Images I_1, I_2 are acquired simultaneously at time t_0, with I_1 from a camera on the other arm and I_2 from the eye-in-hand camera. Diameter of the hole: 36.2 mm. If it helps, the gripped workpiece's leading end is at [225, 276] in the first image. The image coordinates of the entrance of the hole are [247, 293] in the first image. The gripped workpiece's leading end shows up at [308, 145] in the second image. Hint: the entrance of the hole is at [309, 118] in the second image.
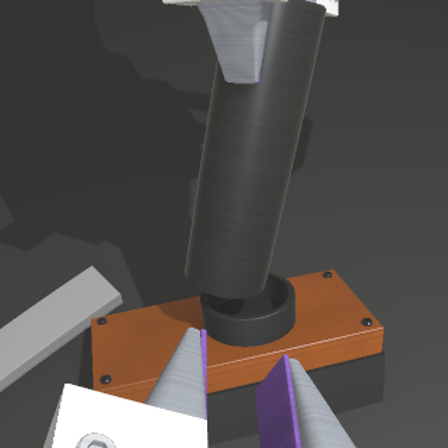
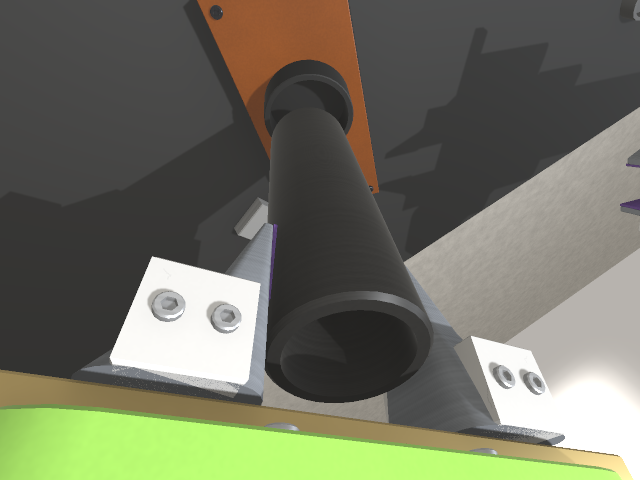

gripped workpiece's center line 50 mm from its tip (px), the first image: [246, 165]
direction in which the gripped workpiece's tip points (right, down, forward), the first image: [-0.15, 0.80, 0.58]
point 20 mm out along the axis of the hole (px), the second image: [312, 144]
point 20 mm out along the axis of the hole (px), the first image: [243, 251]
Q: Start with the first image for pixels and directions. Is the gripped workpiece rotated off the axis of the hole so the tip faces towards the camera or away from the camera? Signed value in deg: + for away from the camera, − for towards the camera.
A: 1
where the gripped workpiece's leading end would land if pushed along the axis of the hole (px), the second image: [307, 135]
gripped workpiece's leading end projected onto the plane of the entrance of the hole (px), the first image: [227, 293]
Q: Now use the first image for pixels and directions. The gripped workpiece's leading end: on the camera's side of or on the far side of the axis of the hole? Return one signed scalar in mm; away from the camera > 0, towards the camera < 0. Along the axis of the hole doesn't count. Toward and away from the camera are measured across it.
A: 1.5
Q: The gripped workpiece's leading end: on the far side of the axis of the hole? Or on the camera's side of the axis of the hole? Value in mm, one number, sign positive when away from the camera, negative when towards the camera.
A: 1.5
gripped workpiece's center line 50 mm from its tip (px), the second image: [318, 197]
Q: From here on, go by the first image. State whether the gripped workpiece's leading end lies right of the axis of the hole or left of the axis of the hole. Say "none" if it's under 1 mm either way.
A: left
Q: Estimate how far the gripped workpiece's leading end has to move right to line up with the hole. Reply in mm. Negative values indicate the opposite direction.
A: 8.6
